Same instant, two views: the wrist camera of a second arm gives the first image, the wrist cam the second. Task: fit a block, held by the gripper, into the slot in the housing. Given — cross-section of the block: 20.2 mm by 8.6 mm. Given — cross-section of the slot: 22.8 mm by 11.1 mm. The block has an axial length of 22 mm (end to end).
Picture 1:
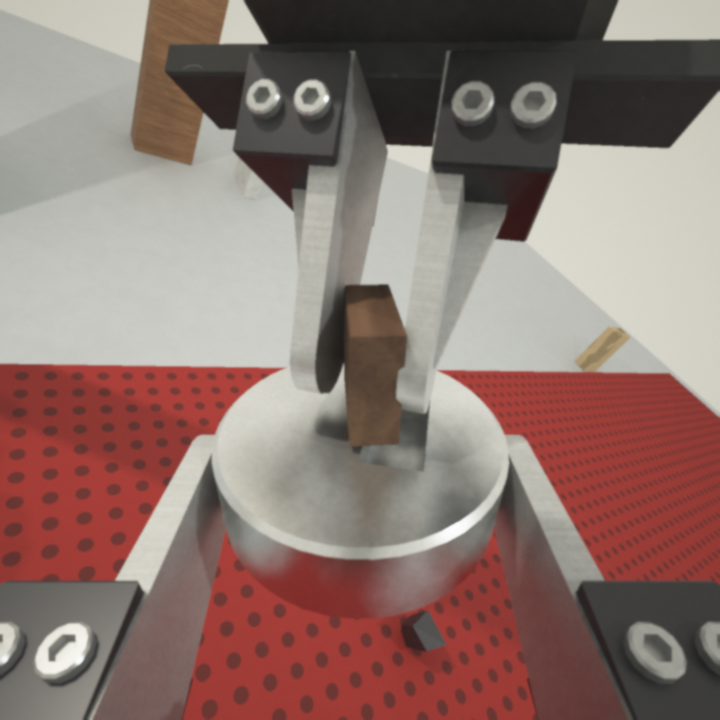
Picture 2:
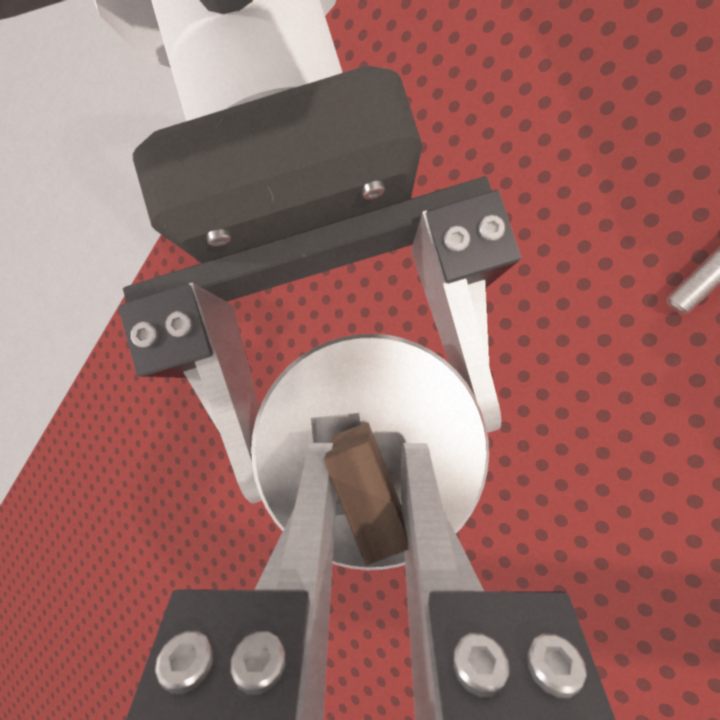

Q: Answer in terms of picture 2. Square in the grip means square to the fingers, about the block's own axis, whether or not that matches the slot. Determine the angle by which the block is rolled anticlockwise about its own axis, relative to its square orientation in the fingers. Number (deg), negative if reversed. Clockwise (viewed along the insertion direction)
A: 21
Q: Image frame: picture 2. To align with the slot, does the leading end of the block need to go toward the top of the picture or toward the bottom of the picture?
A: Up
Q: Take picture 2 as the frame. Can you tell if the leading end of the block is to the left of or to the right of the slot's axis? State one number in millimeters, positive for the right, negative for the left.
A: 6.1
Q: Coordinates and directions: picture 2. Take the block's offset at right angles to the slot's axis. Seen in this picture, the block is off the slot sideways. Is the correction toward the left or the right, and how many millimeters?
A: Toward the left, 6.1 mm
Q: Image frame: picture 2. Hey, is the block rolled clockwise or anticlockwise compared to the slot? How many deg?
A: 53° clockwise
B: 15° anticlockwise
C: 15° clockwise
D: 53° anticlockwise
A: B
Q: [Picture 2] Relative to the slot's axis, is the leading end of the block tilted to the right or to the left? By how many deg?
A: 0°
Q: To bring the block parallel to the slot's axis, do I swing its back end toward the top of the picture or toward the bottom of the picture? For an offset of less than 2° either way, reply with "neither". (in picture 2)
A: neither
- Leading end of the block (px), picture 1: (368, 411)
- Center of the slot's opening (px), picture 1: (398, 424)
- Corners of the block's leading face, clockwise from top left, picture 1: (344, 382), (384, 381), (398, 445), (349, 447)
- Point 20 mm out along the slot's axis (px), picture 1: (405, 330)
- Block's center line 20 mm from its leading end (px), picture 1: (371, 317)
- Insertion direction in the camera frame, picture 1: [-0.01, 0.85, 0.52]
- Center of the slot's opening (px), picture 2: (340, 464)
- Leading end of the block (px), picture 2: (367, 470)
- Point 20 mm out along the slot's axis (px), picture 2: (333, 493)
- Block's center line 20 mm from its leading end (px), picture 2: (367, 500)
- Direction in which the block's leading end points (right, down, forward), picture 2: [0.02, -0.02, 1.00]
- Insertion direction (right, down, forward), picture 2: [0.02, -0.02, 1.00]
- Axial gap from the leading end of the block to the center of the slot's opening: 1.0 mm
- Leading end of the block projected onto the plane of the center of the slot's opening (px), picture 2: (367, 469)
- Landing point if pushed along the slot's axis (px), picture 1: (368, 414)
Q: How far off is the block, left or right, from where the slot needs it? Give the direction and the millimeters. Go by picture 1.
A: 5.8 mm left
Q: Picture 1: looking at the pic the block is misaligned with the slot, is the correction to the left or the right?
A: to the right
